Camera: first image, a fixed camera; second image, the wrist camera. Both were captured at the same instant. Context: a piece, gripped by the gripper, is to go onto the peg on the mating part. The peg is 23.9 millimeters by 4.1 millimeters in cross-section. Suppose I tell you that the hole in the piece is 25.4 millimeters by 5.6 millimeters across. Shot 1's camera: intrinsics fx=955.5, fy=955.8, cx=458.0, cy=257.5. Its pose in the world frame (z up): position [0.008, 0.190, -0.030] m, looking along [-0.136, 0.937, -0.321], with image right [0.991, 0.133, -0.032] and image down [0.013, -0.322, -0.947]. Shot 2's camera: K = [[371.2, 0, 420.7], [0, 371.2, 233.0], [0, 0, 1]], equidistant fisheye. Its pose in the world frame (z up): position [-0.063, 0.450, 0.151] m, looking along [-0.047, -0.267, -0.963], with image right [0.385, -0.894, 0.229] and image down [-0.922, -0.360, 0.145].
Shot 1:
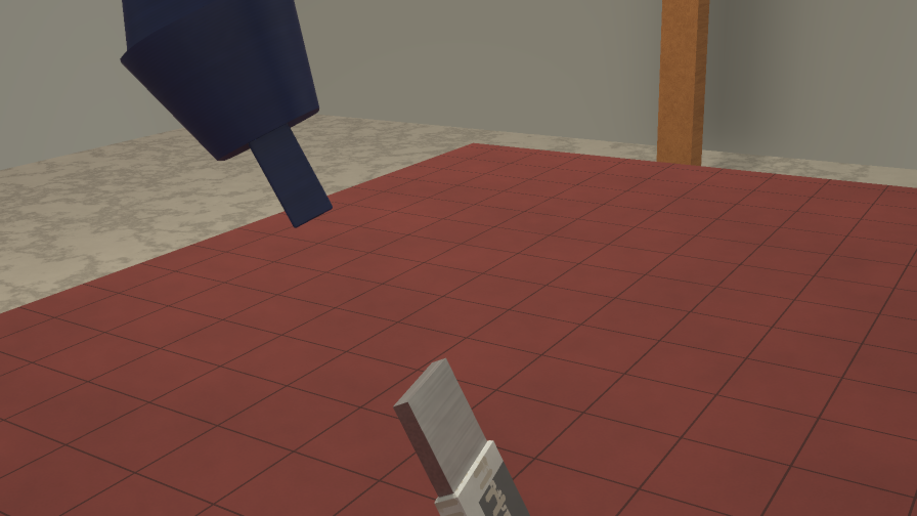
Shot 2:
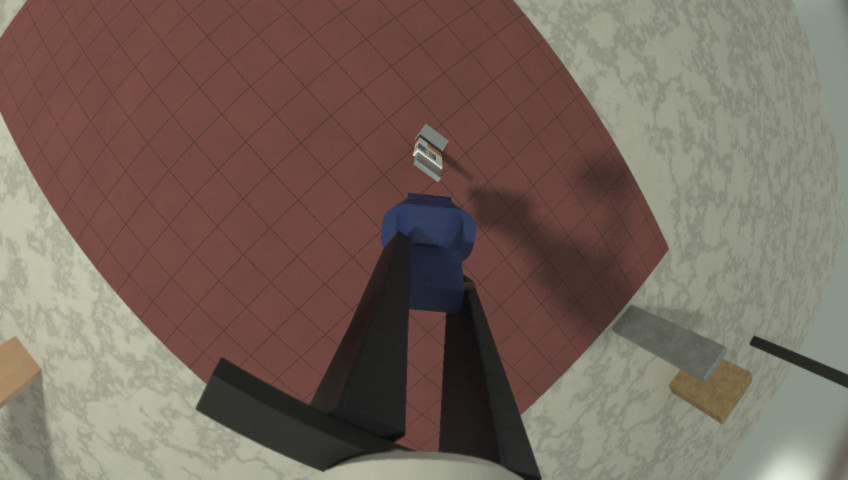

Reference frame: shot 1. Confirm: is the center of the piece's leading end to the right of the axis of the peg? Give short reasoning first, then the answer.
Leading end at (313, 214), peg at (420, 381)
Gap along the axis ≈ 45.5 mm
Pushed straight on, it lands at (403, 392)
Its miss has a component of 20.3 px to the left
Scale that way ≈ 4.36 px/mm
Offset = 20.3 / 4.36 = 4.7 mm
=> no

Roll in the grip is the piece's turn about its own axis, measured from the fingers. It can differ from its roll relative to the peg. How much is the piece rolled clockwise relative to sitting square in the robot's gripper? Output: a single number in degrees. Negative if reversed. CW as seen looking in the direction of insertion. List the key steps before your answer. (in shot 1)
Across its leading end, its midline runs from (295, 224) to (331, 204)
Square in the fingers, that would run from (298, 222) to (329, 206)
So it's rolled about 31° anticlockwise
=> -31

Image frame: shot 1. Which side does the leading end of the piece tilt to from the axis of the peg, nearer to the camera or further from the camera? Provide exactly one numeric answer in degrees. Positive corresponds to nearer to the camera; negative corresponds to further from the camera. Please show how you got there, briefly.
If it were straight, the piece would be seen about 88° from end-on
It's seen about 87° from end-on
Its rear end leans 88 - 87 = 1° nearer to the camera, so its leading end points further from the camera
=> -1

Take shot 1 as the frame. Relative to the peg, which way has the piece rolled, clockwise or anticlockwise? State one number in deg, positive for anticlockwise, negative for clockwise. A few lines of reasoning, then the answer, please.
Across its leading end, its midline runs from (295, 224) to (331, 204)
Matched to the peg, that would run from (298, 222) to (329, 206)
So it's rolled about 32° anticlockwise
=> 32

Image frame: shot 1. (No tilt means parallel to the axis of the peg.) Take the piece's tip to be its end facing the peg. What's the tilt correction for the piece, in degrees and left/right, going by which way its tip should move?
2° left

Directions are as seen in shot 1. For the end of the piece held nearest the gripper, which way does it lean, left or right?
left
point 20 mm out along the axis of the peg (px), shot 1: (382, 305)
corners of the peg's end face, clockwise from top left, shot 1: (431, 362), (445, 357), (407, 401), (392, 406)
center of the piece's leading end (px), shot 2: (429, 200)
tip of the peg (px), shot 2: (427, 171)
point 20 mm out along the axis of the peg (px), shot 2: (426, 180)
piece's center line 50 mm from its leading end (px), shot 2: (428, 240)
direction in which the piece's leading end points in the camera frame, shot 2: [0.03, -0.51, 0.86]
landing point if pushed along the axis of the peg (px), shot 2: (429, 177)
